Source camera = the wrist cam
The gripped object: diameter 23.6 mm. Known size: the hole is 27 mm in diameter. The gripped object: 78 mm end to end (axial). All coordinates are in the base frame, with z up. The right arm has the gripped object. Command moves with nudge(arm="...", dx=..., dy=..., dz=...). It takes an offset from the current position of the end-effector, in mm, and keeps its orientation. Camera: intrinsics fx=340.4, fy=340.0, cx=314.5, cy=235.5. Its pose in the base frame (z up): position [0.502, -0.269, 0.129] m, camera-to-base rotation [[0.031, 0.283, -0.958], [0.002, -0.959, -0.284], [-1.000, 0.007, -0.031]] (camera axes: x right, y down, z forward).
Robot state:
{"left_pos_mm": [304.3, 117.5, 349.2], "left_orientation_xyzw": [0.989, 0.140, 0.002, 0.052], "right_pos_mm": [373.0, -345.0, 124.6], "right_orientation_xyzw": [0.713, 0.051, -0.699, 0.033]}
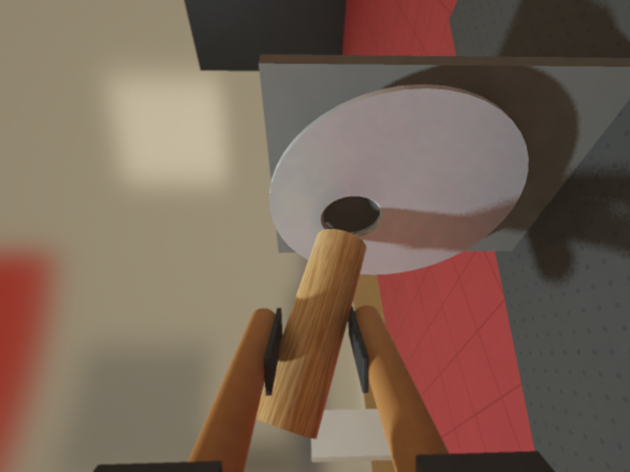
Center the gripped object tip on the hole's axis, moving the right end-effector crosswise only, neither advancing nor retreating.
nudge(arm="right", dx=2.6, dy=3.8, dz=-5.3)

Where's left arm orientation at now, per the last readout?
[0.989, 0.140, 0.002, 0.052]
